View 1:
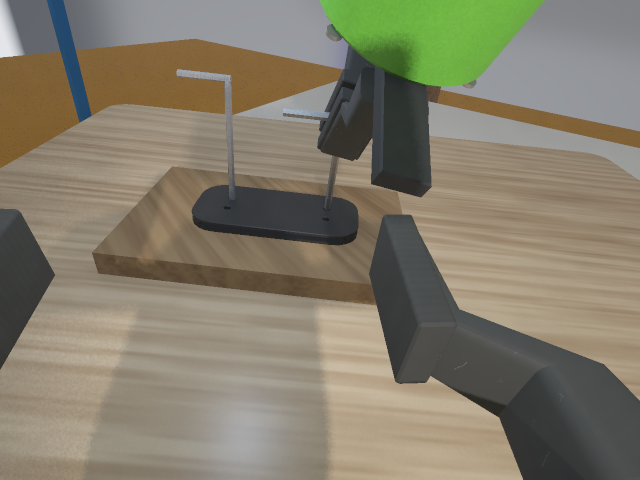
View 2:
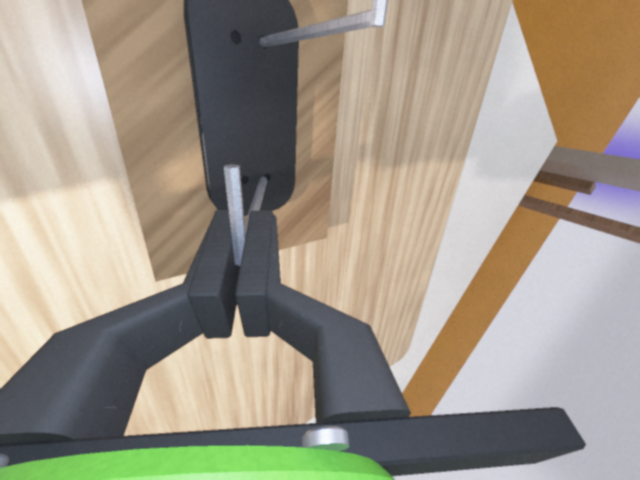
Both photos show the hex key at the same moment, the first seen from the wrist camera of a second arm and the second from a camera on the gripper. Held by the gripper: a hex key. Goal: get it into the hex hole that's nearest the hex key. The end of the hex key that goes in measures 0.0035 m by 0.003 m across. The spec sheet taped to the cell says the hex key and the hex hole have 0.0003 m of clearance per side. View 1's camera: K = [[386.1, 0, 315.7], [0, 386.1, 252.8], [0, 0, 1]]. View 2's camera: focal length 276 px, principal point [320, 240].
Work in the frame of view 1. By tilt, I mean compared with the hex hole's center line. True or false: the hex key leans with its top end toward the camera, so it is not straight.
True
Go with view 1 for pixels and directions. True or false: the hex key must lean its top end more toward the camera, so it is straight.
False
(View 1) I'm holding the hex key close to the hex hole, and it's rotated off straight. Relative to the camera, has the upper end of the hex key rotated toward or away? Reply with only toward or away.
toward
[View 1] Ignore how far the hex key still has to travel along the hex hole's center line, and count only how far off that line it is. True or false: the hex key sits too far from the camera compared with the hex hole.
False
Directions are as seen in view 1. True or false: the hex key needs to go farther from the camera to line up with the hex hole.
True
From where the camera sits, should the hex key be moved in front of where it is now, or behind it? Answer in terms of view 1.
behind
